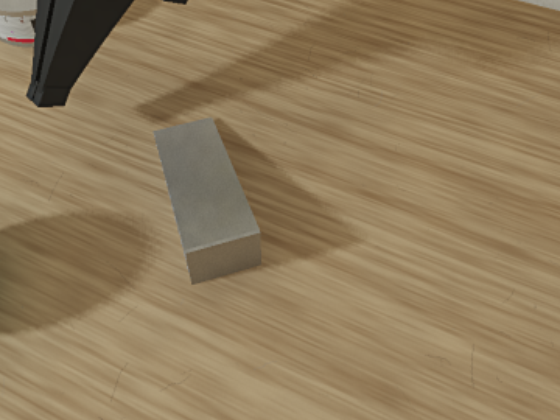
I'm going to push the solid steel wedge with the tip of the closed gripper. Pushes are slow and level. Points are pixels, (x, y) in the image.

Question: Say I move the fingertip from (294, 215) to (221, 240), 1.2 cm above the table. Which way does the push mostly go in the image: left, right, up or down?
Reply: left

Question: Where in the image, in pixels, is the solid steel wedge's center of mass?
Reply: (207, 204)

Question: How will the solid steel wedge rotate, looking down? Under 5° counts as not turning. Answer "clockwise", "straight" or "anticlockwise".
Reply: clockwise
